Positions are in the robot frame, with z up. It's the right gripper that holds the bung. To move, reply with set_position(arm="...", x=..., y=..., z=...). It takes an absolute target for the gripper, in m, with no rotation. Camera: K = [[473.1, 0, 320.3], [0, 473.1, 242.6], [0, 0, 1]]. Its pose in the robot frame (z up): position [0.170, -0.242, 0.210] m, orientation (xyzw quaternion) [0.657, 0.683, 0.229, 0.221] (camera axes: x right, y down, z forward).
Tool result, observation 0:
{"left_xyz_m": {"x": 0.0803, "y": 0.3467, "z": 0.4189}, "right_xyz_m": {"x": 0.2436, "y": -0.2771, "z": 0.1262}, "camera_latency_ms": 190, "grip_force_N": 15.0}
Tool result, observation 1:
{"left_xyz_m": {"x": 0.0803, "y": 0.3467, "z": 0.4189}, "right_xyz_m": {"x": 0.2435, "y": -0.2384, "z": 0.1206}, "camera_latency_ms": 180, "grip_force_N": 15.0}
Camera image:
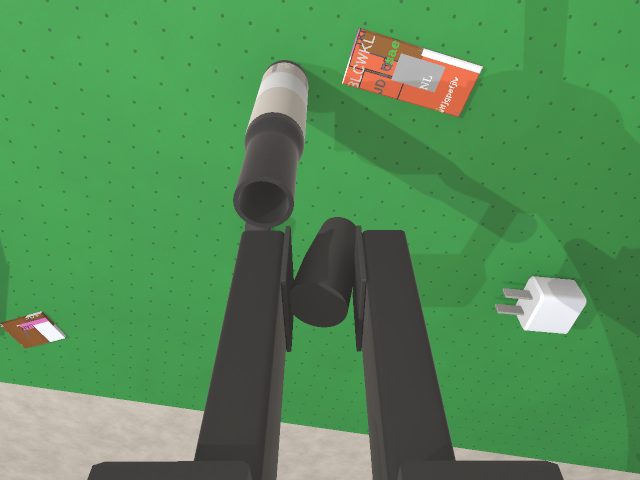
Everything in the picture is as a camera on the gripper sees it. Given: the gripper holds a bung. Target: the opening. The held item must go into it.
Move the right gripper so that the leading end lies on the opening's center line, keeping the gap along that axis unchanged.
set_position(arm="right", x=0.2399, y=-0.2595, z=0.1206)
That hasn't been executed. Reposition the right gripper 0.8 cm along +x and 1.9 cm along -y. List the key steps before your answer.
Now at {"x": 0.2435, "y": -0.2384, "z": 0.1206}
Move by {"x": 0.0080, "y": -0.0190, "z": 0.0000}
x: 0.2435 + 0.0080 = 0.2515
y: -0.2384 - 0.0190 = -0.2574
z: 0.1206 + 0.0000 = 0.1206
Final answer: set_position(arm="right", x=0.2515, y=-0.2574, z=0.1206)
